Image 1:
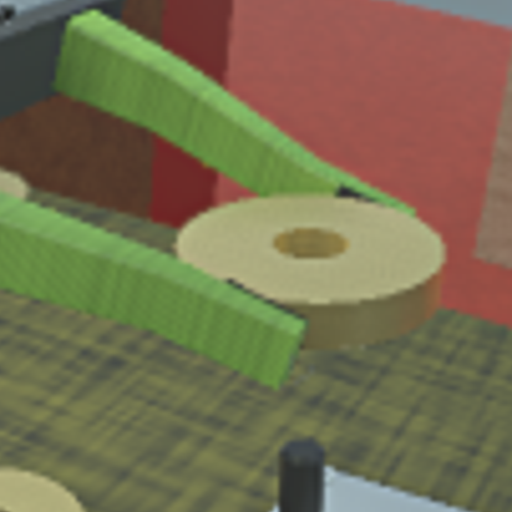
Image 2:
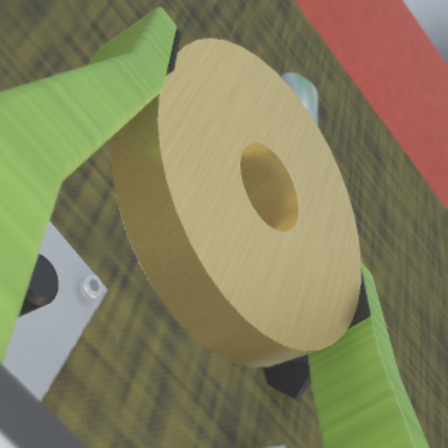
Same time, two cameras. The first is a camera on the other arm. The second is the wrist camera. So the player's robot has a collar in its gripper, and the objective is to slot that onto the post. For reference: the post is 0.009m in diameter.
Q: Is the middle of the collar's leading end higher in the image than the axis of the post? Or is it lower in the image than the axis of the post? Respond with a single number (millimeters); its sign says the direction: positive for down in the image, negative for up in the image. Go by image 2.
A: 2.2
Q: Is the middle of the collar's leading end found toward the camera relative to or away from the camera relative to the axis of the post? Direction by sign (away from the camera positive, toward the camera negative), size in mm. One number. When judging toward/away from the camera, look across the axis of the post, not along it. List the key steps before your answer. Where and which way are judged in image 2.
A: Image 2: leading end at (223, 207), post at (41, 276)
Image 1: leading end at (309, 287), post at (303, 447)
Let g be the gap along the axis, d the offset away from image 2's camera, and s the offset downward in image 2
s ≈ 2.2 mm
In image 2 it looks 27.4 mm out along the axis: 0.71 g + 0.7 d - 0.01 s = 27.4
In image 1 it looks 28.1 mm out along the axis: 0.84 g - 0.41 d - 0.35 s = 28.1
Solving: g = 35.8 mm, d = 2.9 mm
=> 2.9
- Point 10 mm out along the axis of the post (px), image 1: (304, 403)
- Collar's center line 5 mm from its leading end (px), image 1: (310, 262)
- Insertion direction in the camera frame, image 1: [-0.06, 0.87, 0.48]
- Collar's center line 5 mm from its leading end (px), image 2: (250, 195)
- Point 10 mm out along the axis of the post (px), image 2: (84, 256)
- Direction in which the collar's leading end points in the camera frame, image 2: [-0.78, 0.40, 0.48]
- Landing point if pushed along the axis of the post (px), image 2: (58, 284)
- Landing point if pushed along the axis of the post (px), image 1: (302, 457)
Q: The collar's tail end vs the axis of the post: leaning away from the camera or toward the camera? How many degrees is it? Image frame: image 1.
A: 0°
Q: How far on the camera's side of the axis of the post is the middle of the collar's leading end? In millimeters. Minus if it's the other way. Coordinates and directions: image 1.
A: 3.5
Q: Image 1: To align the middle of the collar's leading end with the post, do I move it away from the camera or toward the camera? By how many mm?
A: Away, 3.5 mm
